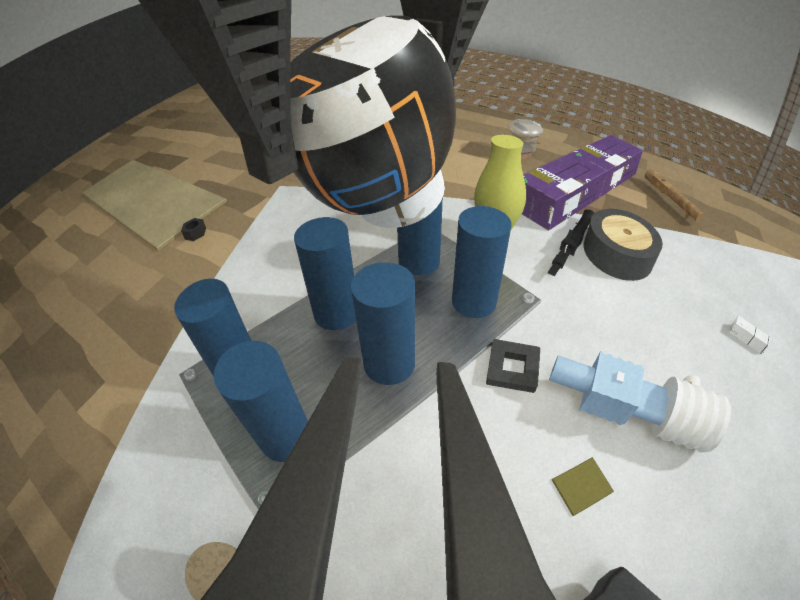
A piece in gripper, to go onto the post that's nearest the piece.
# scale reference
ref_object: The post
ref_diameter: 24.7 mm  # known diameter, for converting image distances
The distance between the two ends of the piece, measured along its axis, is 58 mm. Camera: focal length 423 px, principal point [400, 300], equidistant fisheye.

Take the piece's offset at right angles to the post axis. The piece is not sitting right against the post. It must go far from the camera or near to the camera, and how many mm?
Near to the camera, by 12.2 mm.
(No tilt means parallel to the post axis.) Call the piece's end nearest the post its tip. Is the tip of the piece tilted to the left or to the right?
The tip is tilted to the right.
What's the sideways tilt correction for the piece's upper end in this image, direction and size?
Right, 13.2°
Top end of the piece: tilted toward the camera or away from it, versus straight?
Toward
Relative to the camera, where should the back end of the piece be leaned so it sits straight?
Away from the camera
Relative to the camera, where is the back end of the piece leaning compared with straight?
Toward the camera
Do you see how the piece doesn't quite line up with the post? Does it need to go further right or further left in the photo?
It needs to go further left.
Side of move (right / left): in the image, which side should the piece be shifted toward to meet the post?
Left
